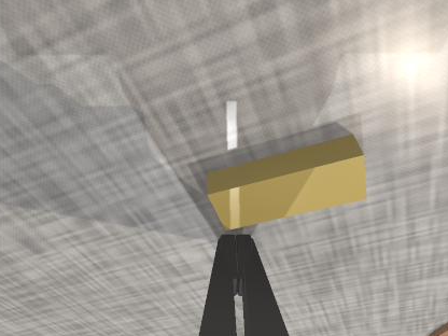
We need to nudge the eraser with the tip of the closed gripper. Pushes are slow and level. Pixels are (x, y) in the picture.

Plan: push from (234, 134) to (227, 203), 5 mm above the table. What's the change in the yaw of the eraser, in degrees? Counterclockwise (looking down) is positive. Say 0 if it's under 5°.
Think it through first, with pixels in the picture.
In the picture, it goes mostly down.
The center of mass is at (284, 185).
The push's line passes left of the center of mass.
Pushing down, left of the center of mass, turns it counterclockwise.
Answer: 37
